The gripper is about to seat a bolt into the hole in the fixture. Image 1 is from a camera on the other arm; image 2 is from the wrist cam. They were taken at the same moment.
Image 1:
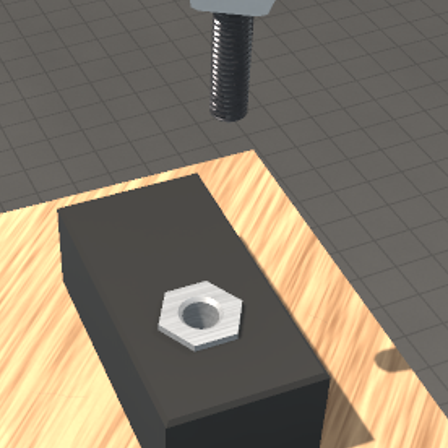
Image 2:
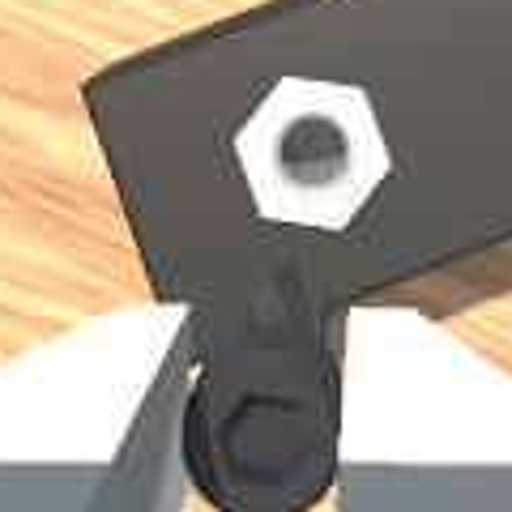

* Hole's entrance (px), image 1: [200, 312]
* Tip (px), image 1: [228, 111]
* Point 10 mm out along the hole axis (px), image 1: [202, 272]
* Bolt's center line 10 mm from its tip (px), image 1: [231, 56]
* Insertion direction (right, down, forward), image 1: [0.02, 0.72, 0.70]
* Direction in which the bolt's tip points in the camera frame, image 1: [0.02, 0.72, 0.70]
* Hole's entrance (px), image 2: [312, 153]
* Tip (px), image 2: [290, 306]
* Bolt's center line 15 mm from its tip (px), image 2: [276, 373]
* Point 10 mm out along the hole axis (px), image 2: [308, 172]
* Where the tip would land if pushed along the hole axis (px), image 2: [314, 184]
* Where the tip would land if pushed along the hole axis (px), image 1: [217, 311]
